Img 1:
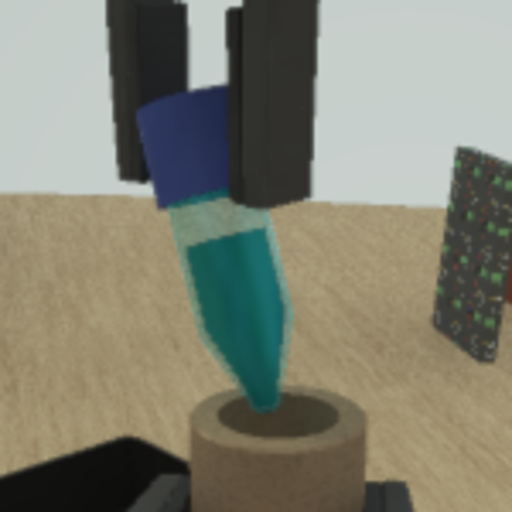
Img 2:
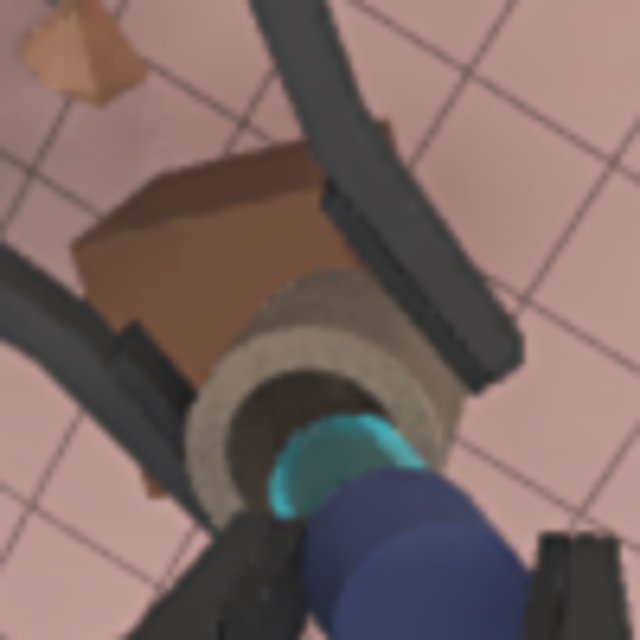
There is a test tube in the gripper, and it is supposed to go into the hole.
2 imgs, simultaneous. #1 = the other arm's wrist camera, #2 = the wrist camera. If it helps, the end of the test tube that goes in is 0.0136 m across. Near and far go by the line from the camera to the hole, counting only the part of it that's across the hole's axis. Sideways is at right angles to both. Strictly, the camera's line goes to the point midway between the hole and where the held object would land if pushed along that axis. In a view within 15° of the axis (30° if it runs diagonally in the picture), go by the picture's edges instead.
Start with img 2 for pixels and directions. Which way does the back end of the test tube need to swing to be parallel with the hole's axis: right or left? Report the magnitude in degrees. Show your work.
Leading end at (319, 445)
30 mm back along its center line: (392, 556)
If it were straight, that would be at (260, 560)
The difference has a component of 116.2 px right
At about 12.29 px/mm, that's 116.2 / 12.29 = 9.5 mm
Its back end leans asin(9.5 / 30) = 18° that way, so its leading end points left
Final answer: 18 degrees left
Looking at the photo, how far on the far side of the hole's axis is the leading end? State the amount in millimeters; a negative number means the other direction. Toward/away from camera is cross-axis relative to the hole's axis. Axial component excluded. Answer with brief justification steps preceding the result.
Img 2: leading end at (319, 445), hole at (312, 455)
Img 1: leading end at (268, 410), hole at (278, 414)
Let g be the gap along the axis, d the offset away from img 2's camera, and s the offset to the right in img 2
s ≈ 0.1 mm
In img 2 it looks -1.1 mm out along the axis: 0.36 g + 0.93 d = -1.1
In img 1 it looks 0.5 mm out along the axis: 0.93 g + 0.13 d + 0.35 s = 0.5
Solving: g = 0.7 mm, d = -1.5 mm
Final answer: -1.5
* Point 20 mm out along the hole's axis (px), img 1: (280, 276)
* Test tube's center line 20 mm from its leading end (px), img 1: (233, 271)
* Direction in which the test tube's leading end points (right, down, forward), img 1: [0.23, 0.97, 0.09]
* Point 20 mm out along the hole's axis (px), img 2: (275, 528)
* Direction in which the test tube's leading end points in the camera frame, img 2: [-0.37, -0.22, 0.90]
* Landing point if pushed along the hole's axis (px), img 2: (320, 442)
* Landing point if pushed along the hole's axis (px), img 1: (268, 415)
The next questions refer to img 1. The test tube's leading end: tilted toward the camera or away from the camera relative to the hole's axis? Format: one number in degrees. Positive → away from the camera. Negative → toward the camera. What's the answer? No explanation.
-14
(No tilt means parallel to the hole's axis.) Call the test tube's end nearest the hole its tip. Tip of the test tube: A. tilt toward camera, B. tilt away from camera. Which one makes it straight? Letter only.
B
